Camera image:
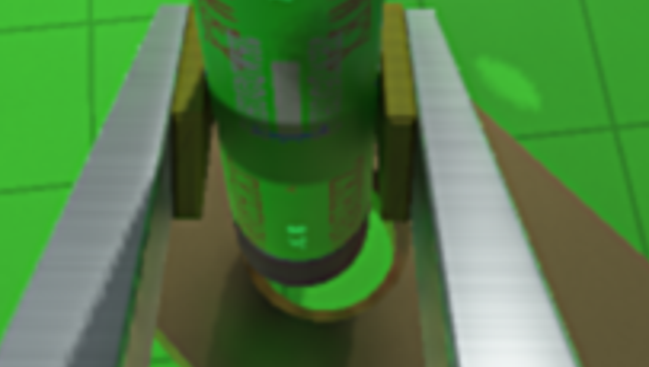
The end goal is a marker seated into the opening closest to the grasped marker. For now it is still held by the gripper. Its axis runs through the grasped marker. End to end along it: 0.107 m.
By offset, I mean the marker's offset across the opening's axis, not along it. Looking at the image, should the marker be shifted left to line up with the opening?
No
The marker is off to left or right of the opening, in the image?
Left
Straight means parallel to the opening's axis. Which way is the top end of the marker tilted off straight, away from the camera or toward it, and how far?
Toward the camera, 2 degrees
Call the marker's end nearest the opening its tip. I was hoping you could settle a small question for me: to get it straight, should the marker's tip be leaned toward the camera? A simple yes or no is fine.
Yes
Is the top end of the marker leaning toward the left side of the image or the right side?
Left side
